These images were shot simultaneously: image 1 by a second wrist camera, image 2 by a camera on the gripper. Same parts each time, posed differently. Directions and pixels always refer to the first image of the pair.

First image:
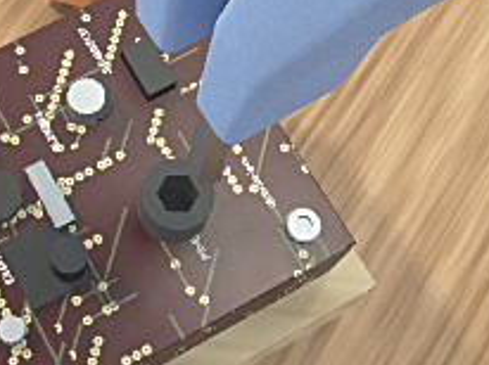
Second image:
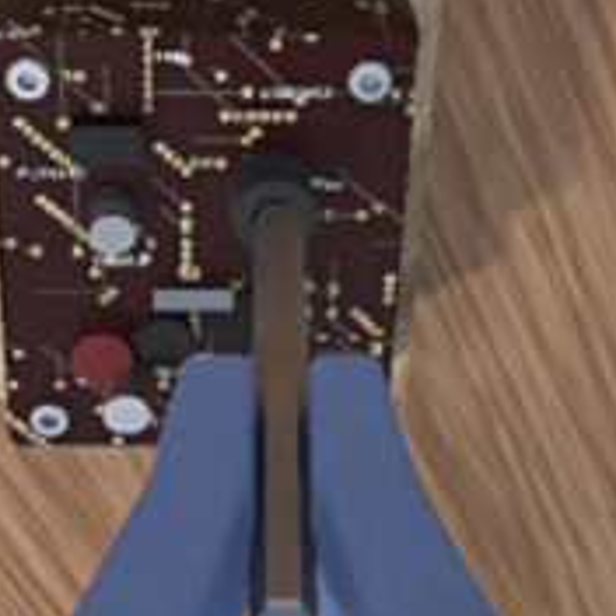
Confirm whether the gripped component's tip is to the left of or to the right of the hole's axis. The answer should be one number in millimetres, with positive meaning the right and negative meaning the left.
2

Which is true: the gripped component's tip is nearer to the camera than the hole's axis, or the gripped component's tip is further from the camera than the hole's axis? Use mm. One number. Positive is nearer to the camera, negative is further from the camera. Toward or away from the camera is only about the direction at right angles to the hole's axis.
-3

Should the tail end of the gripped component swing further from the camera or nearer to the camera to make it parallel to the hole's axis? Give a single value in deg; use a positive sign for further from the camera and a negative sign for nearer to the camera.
-2
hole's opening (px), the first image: (177, 193)
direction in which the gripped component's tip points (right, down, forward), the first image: [0.00, 0.44, 0.90]
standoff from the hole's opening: 6 mm

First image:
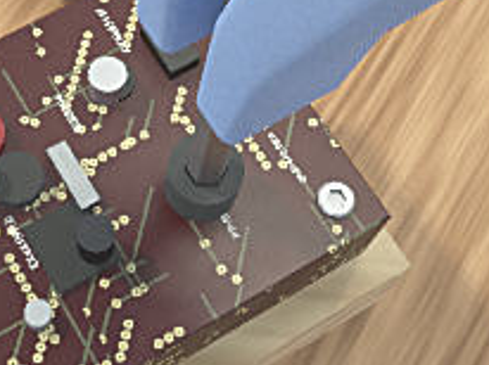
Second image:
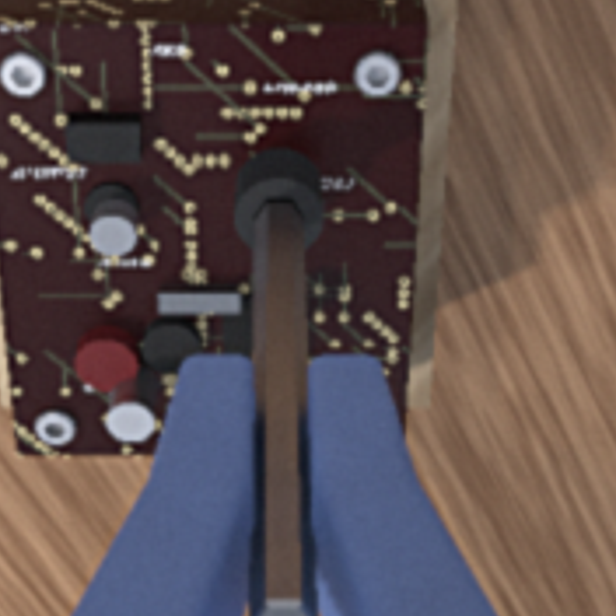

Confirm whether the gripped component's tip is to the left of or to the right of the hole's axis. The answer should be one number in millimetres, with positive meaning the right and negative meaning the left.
0

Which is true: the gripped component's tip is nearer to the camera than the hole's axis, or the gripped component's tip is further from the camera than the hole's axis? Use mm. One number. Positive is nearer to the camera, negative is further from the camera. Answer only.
0

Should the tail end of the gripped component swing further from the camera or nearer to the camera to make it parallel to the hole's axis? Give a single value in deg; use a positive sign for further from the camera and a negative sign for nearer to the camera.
0
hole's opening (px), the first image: (205, 167)
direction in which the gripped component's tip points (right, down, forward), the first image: [0.00, 0.44, 0.90]
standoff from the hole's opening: 0 mm

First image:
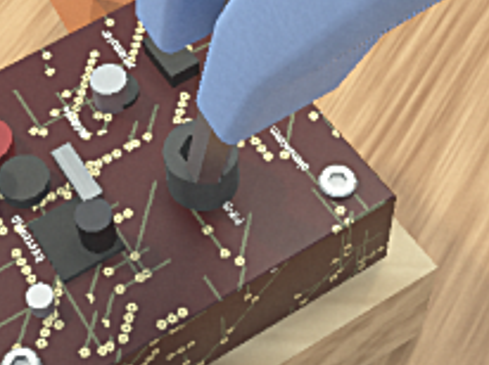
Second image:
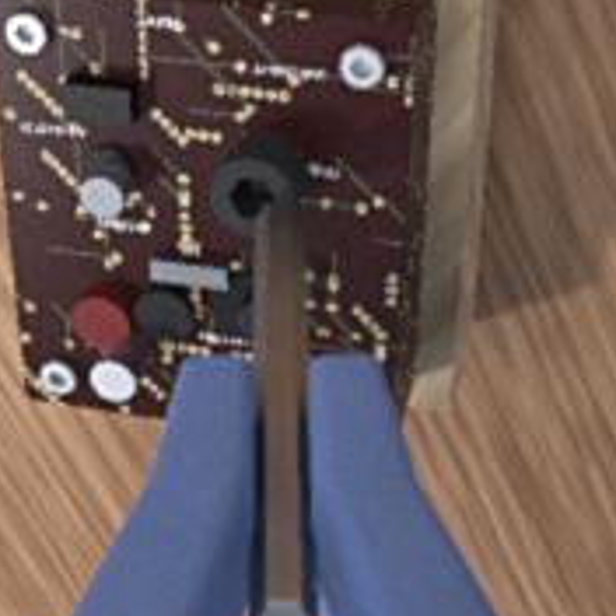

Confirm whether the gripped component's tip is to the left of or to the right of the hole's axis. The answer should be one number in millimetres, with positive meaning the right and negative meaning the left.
1

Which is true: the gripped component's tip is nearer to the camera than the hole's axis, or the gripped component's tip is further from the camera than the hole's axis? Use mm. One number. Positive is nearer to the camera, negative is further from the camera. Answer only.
4

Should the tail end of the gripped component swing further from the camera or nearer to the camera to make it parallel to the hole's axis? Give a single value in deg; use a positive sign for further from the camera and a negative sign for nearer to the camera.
12
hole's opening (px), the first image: (200, 150)
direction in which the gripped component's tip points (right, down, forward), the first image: [0.00, 0.44, 0.90]
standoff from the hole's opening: 1 mm
